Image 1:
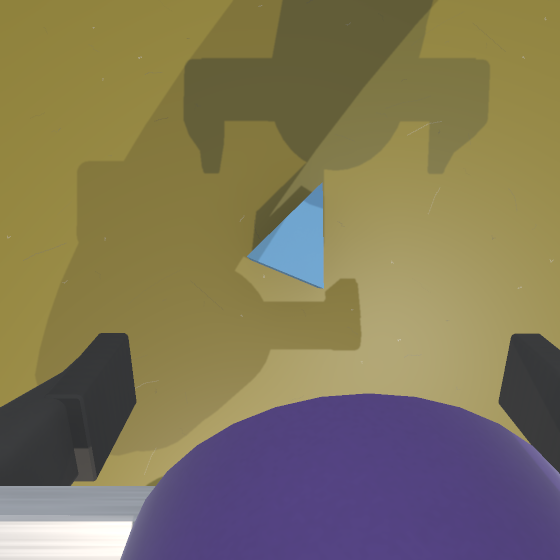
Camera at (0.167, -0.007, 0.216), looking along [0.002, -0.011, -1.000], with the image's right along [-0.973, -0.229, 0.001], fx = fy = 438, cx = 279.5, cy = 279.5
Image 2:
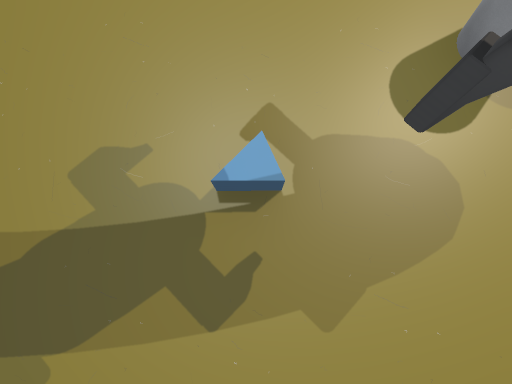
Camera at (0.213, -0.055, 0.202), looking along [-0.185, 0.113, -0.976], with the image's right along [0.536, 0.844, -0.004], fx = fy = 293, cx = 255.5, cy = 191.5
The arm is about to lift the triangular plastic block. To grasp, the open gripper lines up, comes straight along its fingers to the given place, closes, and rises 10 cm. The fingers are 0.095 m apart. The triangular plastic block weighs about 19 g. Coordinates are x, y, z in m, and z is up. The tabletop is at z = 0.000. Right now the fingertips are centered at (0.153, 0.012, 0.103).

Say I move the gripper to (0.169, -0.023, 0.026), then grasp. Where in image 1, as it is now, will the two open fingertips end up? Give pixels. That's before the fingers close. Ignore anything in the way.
(175, 247) and (394, 247)

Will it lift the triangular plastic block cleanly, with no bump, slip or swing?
Yes.
